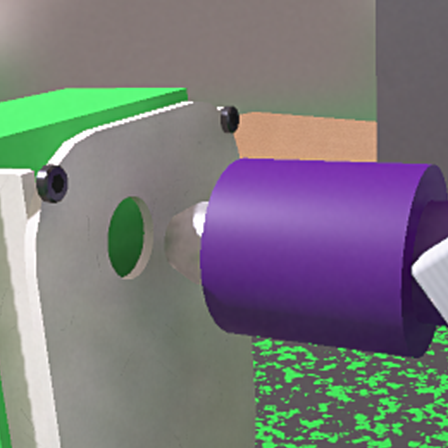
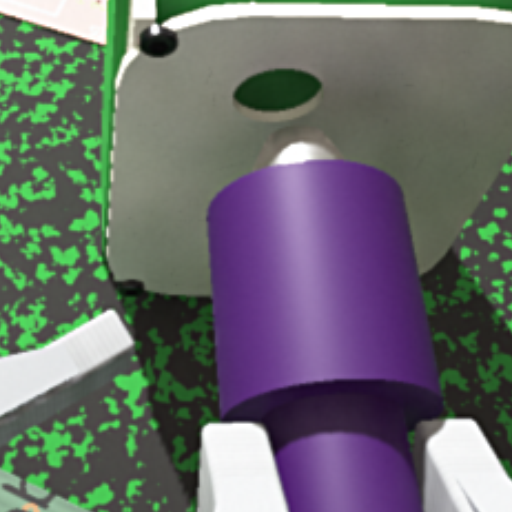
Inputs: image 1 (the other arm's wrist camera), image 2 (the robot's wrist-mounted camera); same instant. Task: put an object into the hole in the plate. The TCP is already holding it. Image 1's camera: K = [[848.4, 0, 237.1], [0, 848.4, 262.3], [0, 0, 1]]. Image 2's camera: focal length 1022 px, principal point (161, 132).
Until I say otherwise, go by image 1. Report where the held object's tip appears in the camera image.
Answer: (178, 240)
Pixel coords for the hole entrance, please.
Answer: (131, 237)
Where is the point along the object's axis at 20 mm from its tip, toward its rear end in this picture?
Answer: (286, 250)
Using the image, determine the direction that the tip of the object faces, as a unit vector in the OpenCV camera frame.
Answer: [-0.90, -0.08, 0.44]
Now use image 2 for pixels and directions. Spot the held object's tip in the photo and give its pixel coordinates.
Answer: (295, 141)
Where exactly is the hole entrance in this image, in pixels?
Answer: (278, 96)
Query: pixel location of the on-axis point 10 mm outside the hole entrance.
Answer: (284, 149)
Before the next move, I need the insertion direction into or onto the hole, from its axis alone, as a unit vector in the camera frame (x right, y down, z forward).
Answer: [-0.04, -0.83, 0.55]
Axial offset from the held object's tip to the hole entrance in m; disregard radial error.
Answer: 0.0082 m
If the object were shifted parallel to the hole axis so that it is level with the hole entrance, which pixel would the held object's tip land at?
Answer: (289, 98)
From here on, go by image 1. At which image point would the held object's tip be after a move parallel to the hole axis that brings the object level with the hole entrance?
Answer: (137, 237)
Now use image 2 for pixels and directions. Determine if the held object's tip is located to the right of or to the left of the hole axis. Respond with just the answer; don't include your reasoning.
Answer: right
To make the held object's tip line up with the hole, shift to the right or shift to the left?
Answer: left
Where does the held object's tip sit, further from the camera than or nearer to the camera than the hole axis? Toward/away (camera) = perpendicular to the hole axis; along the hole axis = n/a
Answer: further
